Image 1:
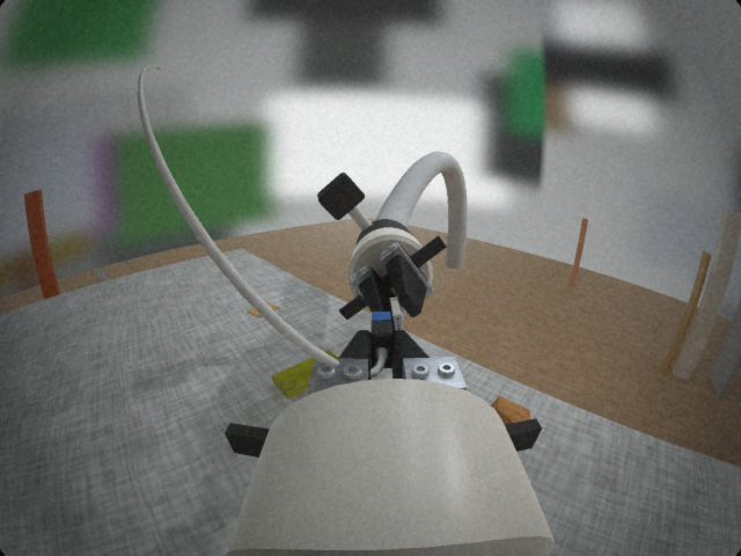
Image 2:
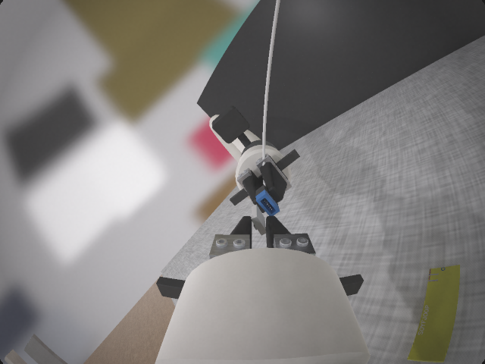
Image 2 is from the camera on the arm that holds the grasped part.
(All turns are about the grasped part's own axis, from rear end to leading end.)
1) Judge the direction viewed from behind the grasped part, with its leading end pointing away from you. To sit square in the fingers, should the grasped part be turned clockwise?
Yes
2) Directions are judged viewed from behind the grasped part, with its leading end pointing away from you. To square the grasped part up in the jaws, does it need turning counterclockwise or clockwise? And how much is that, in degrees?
28° clockwise
